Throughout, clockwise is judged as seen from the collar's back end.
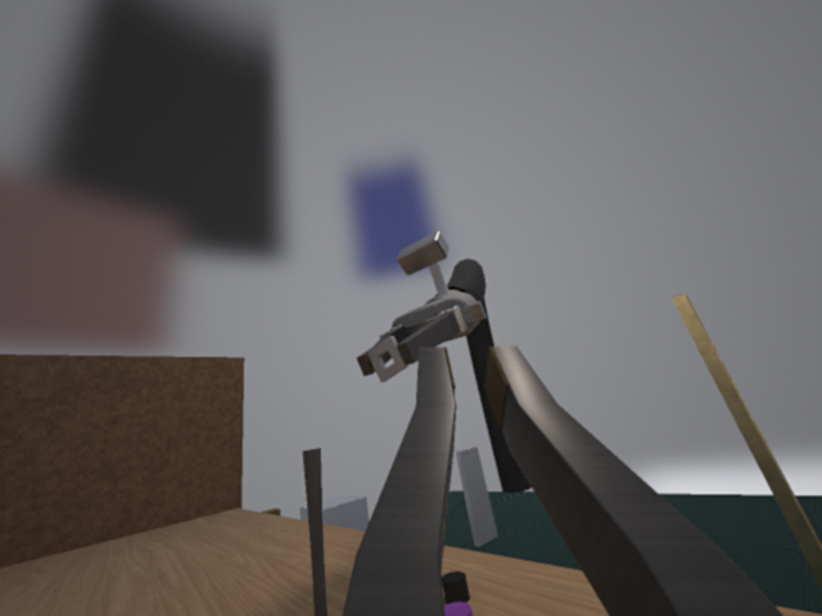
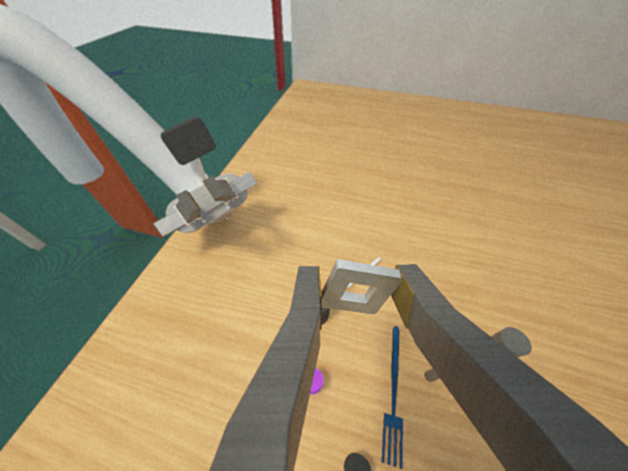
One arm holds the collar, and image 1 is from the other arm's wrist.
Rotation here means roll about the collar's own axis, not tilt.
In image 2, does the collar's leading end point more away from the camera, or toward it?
away
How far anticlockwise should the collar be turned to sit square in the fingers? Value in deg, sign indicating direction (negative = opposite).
+15
